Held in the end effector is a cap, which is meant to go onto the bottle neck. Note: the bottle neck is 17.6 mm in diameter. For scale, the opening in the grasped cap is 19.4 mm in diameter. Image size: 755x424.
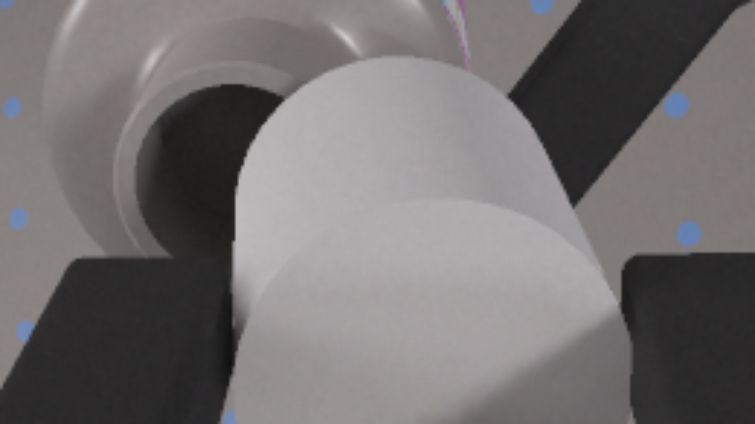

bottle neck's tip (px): [236, 184]
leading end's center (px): [395, 212]
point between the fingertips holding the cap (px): [426, 315]
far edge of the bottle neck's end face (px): [216, 298]
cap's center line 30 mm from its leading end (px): [433, 384]
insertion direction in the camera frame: [0.00, -0.35, 0.94]
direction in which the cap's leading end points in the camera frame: [-0.08, -0.39, 0.92]
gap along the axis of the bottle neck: 2 mm
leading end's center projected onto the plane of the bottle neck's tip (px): [396, 203]

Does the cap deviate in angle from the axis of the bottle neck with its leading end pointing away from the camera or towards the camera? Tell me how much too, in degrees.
towards, 1 degree

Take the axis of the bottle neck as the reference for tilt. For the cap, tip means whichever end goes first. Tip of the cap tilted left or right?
Left

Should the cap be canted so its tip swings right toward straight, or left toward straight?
Right
